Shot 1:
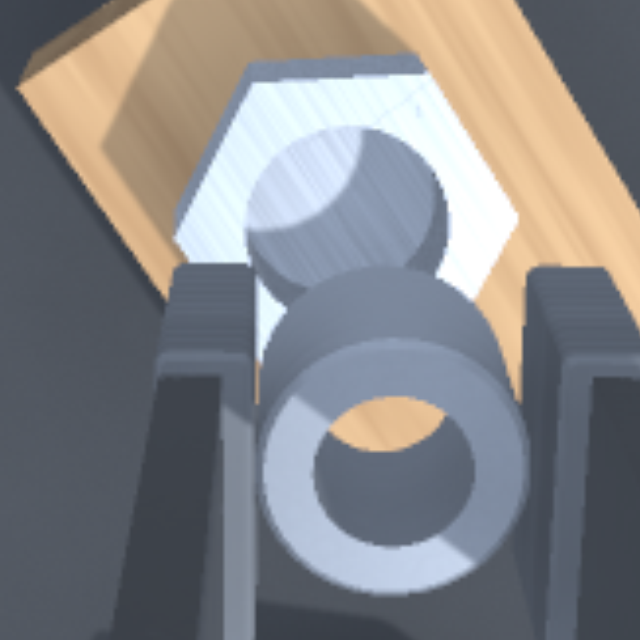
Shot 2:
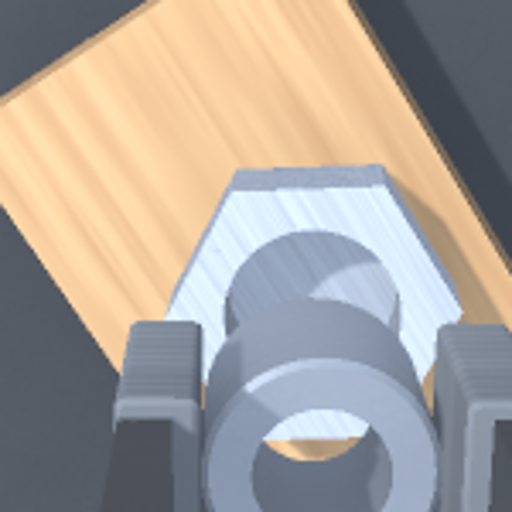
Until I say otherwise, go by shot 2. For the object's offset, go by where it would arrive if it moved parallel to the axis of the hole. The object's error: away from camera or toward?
Toward the camera.
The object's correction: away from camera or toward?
Away from the camera.
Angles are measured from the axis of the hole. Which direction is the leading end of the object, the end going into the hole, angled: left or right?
left
